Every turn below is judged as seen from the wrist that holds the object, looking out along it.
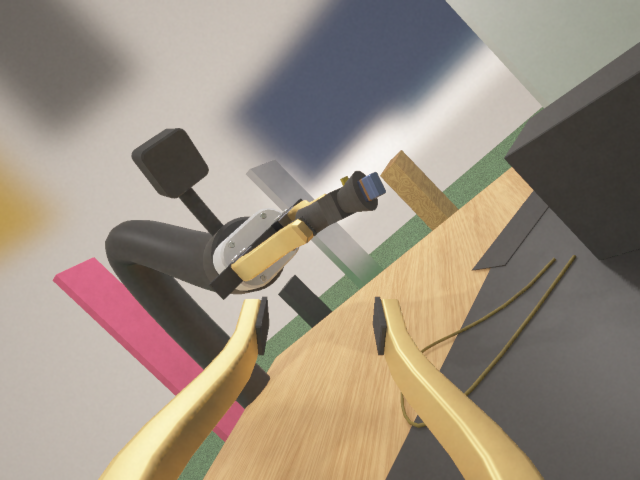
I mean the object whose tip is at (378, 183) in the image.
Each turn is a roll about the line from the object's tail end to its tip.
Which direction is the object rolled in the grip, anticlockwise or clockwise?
Anticlockwise
